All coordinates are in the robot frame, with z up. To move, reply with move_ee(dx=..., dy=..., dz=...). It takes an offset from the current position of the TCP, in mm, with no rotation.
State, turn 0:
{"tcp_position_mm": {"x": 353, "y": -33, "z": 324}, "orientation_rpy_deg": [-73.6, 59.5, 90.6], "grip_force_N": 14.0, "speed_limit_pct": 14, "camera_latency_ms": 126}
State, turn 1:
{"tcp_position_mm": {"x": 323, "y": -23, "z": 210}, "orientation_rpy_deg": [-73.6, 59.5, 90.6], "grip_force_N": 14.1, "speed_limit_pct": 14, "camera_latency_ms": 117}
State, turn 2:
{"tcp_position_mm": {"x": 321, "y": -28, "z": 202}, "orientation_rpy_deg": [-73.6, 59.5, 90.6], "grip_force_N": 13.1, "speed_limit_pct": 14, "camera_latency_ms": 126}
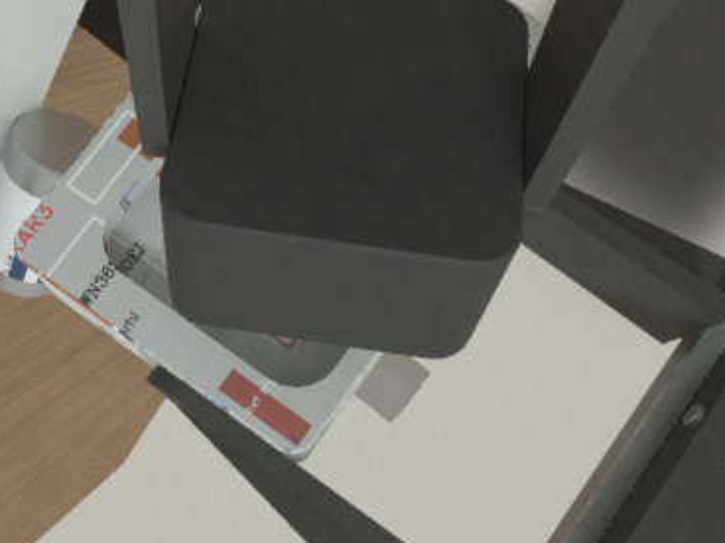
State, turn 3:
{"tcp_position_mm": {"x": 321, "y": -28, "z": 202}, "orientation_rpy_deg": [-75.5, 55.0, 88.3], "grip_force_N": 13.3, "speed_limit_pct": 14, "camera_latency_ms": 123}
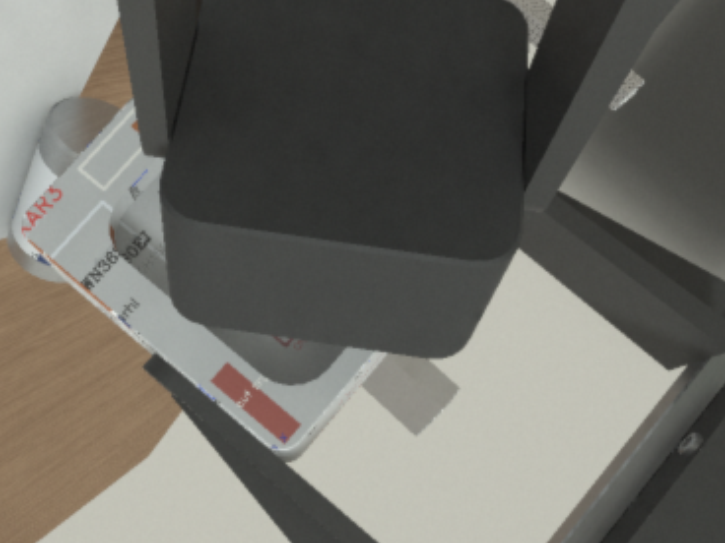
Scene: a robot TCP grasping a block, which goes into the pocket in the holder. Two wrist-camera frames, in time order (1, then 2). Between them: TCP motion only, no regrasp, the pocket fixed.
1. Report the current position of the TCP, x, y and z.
{"x": 321, "y": -28, "z": 202}
